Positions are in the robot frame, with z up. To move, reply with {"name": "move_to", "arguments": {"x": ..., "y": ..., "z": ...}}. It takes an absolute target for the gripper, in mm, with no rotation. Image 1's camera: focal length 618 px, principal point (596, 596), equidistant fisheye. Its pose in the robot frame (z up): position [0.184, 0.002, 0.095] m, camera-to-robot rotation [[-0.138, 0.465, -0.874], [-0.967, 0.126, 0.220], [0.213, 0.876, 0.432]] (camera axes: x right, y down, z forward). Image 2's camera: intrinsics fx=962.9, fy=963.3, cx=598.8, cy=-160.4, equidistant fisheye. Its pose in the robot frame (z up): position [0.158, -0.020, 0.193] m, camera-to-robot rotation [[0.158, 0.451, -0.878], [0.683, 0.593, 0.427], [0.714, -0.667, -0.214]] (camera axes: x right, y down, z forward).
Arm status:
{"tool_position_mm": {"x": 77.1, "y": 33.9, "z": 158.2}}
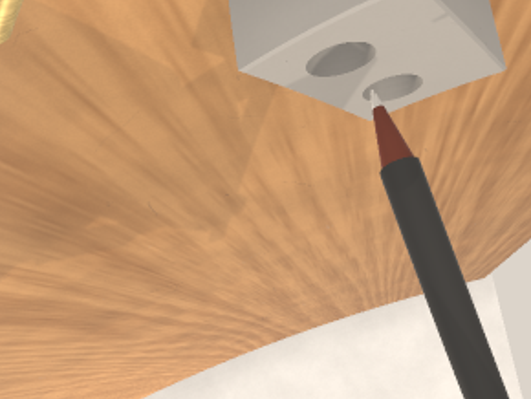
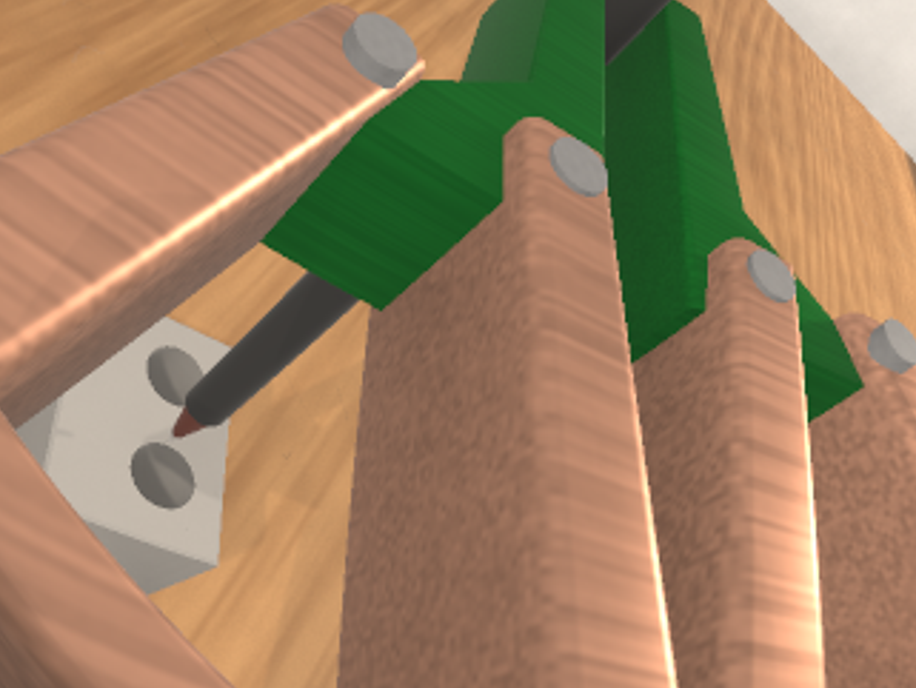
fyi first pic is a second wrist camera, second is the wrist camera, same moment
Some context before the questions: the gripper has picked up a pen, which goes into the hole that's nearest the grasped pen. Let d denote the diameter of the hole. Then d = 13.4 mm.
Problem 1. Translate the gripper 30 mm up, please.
{"name": "move_to", "arguments": {"x": 77.1, "y": 33.9, "z": 188.2}}

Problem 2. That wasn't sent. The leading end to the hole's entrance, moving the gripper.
{"name": "move_to", "arguments": {"x": 80.7, "y": 37.1, "z": 150.3}}
